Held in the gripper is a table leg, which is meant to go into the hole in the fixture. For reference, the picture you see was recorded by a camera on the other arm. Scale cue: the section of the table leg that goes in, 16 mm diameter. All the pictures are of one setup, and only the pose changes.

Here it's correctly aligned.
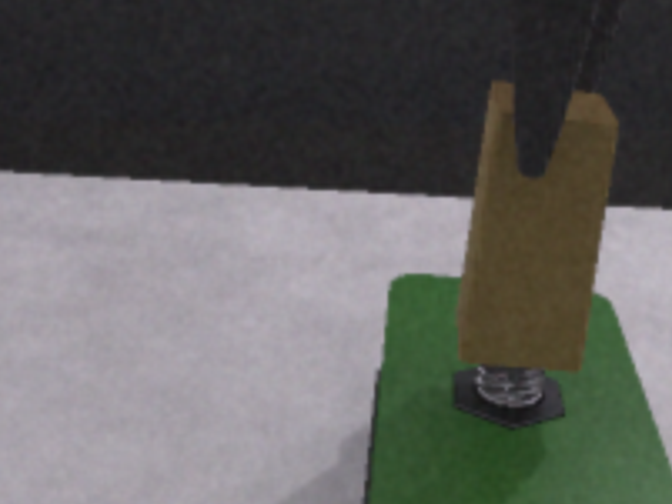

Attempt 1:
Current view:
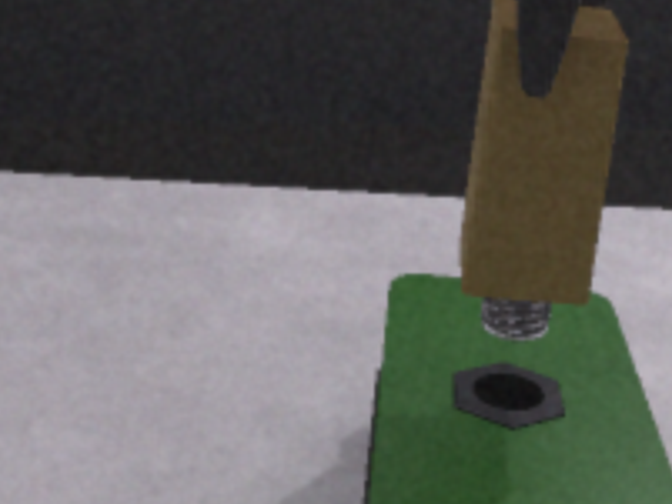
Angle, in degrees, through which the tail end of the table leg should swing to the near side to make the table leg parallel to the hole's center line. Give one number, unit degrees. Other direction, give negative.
-4.1
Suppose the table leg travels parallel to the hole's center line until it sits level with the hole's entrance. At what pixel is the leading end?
[504, 386]
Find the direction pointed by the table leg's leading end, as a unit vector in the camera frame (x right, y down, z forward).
[-0.14, 0.80, 0.58]

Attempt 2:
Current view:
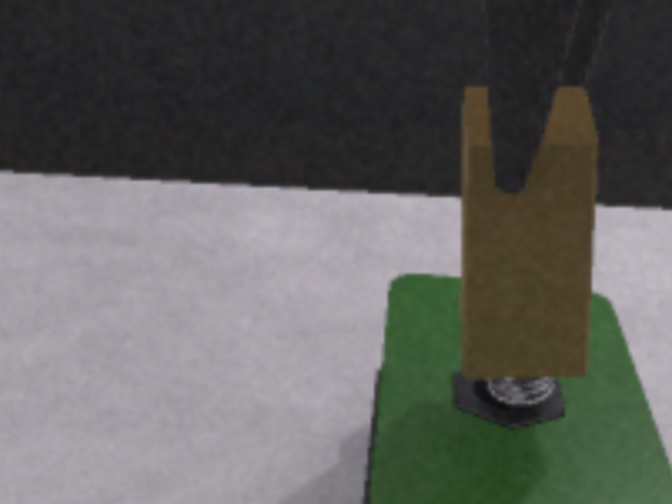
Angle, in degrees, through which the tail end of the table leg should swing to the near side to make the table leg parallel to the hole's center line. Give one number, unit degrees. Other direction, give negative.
-12.3
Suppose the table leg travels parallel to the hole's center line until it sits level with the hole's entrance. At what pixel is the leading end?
[518, 394]
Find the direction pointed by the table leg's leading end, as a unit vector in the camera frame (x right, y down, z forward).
[-0.03, 0.72, 0.69]

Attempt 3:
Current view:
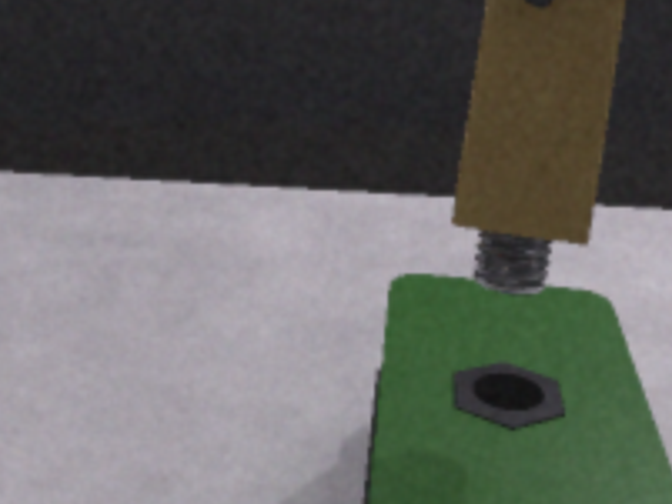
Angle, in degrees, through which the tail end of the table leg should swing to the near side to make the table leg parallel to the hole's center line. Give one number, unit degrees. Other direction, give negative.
+6.4
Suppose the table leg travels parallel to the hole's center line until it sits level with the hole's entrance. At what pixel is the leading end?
[491, 405]
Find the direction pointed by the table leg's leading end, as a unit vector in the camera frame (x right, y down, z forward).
[-0.16, 0.89, 0.42]

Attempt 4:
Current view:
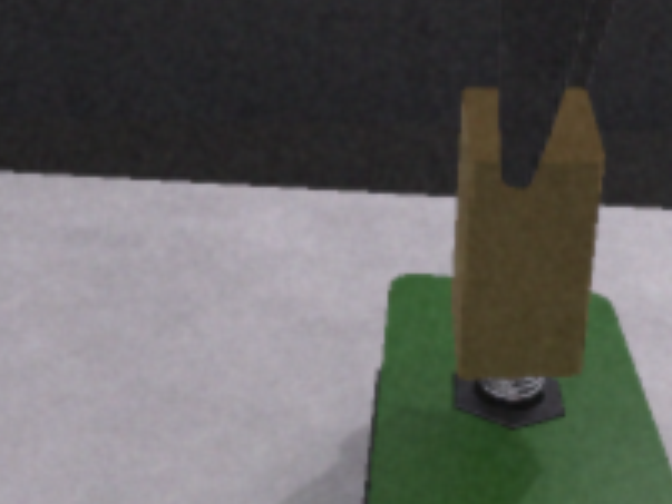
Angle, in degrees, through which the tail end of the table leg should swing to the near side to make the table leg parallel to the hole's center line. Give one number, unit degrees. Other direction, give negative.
-17.7
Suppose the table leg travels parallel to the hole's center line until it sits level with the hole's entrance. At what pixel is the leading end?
[509, 391]
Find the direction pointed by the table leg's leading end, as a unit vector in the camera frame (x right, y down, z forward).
[-0.07, 0.65, 0.75]

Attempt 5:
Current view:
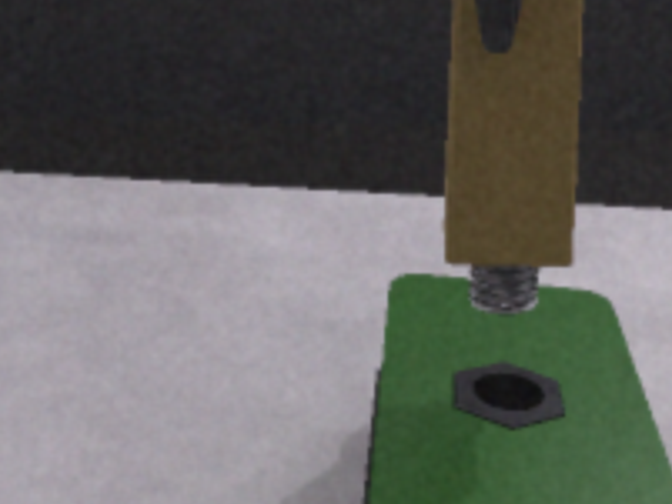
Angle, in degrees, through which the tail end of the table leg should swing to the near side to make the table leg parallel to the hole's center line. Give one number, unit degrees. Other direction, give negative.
+1.5
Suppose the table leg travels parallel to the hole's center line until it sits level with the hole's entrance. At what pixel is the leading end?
[492, 378]
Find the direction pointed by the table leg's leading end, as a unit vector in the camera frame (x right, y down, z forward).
[-0.05, 0.87, 0.50]

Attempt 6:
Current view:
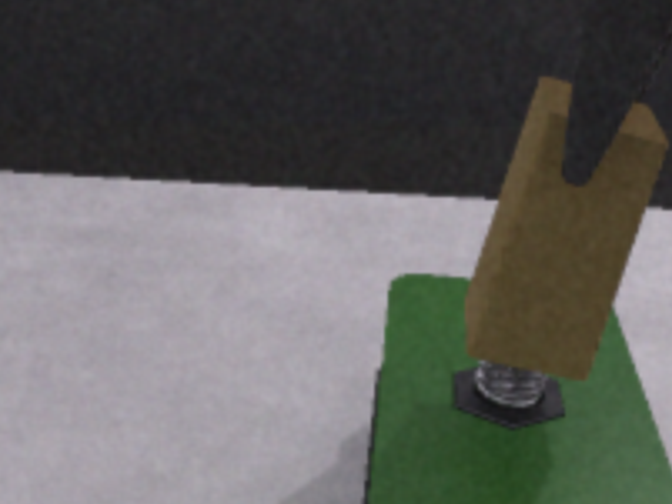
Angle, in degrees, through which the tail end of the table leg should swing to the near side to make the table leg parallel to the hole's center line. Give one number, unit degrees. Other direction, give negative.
-1.9
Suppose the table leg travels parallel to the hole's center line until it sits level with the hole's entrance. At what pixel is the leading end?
[505, 397]
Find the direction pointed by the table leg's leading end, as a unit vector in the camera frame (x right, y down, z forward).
[-0.29, 0.79, 0.54]

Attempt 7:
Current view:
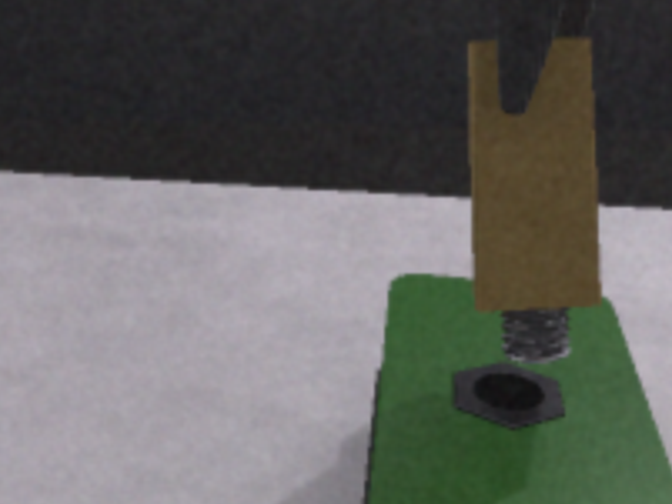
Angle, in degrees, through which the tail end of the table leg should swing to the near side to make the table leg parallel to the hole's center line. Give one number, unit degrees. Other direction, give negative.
+10.8
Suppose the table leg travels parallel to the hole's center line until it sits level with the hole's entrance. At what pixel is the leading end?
[529, 394]
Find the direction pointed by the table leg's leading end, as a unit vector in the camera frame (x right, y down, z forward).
[0.03, 0.94, 0.35]
